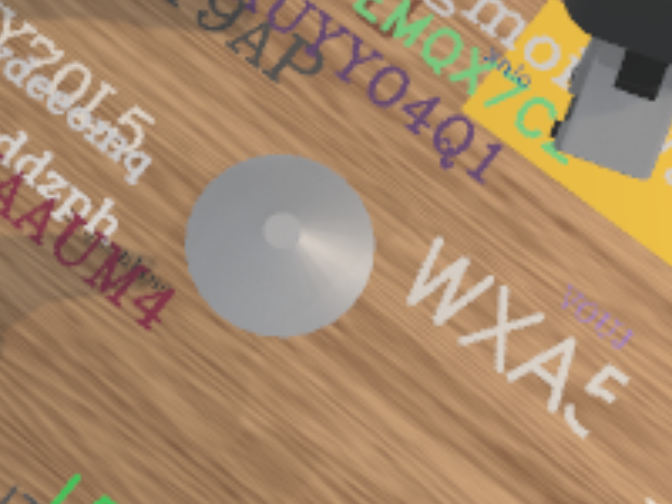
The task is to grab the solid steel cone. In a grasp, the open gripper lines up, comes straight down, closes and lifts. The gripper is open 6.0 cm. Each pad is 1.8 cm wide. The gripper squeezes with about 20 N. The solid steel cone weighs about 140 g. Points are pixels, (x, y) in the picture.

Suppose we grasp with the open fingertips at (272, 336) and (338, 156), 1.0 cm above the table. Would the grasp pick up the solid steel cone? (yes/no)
no
